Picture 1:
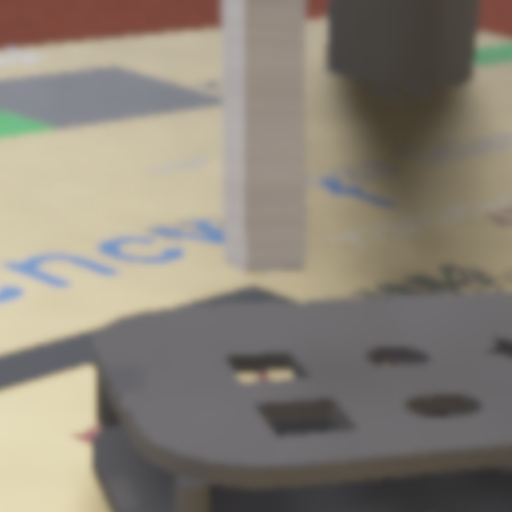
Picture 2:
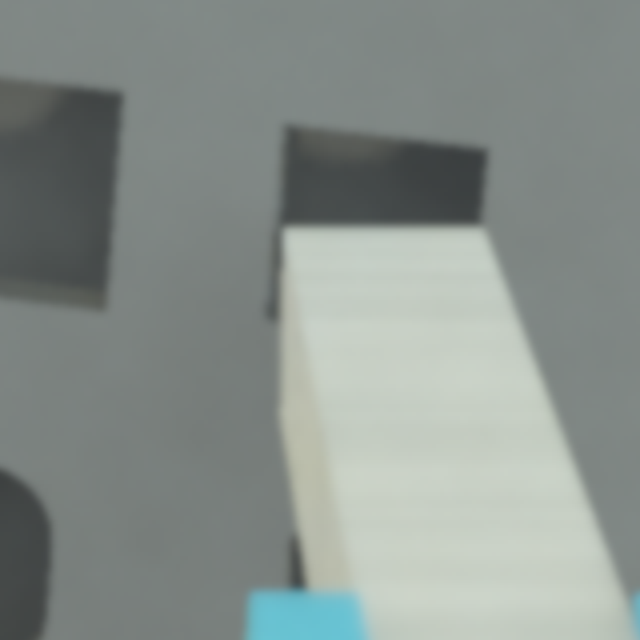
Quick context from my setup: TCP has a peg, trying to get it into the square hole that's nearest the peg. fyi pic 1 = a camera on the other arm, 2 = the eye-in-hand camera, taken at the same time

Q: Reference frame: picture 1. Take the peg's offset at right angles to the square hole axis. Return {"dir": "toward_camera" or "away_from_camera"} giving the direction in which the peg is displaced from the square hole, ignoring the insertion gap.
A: {"dir": "away_from_camera"}
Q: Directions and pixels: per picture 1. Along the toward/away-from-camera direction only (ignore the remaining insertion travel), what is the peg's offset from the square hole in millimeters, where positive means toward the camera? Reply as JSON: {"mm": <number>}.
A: {"mm": -1.5}
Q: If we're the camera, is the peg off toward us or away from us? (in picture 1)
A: away from us
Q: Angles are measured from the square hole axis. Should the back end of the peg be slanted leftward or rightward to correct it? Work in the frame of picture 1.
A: It should be slanted rightward.
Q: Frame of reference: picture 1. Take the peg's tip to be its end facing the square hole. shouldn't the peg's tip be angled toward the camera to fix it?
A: no
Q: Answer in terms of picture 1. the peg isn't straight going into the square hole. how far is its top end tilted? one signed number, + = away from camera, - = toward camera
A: +10°
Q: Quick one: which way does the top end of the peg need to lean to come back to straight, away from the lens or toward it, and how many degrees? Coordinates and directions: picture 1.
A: Toward the lens, 10°
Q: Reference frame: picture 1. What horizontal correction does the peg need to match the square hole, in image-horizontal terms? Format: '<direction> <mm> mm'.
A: right 1.1 mm
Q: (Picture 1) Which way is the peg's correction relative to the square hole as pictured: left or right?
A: Right
